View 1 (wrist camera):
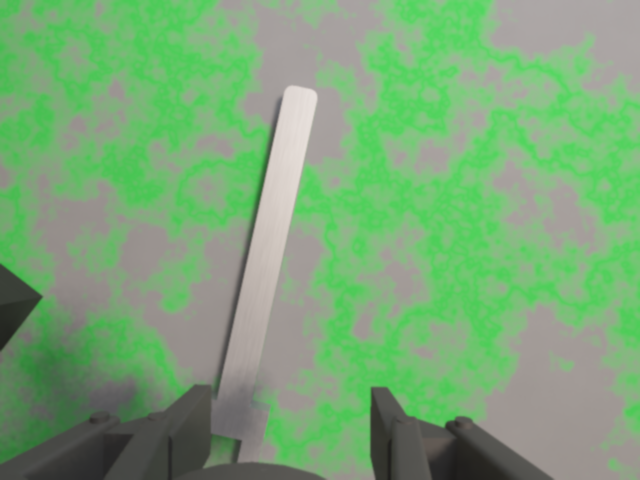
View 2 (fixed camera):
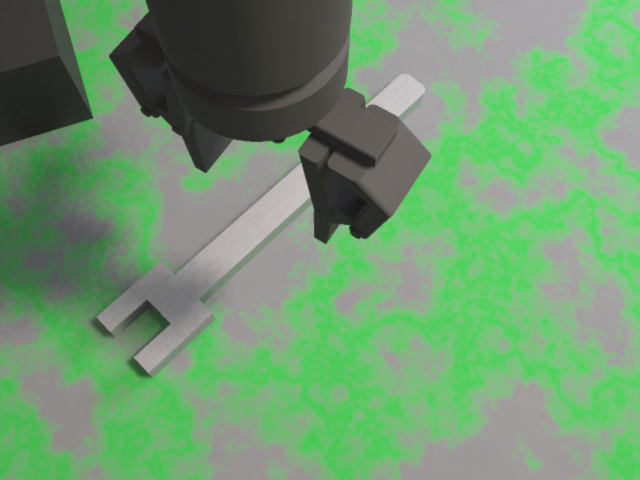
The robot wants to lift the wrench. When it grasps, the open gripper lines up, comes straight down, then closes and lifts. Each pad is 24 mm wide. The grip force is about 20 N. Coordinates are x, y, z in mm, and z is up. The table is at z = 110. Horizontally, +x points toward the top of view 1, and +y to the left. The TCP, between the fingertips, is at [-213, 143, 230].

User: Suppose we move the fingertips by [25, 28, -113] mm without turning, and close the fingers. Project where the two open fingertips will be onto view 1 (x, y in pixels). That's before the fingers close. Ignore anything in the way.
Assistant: [215, 299] and [302, 300]

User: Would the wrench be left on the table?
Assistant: No
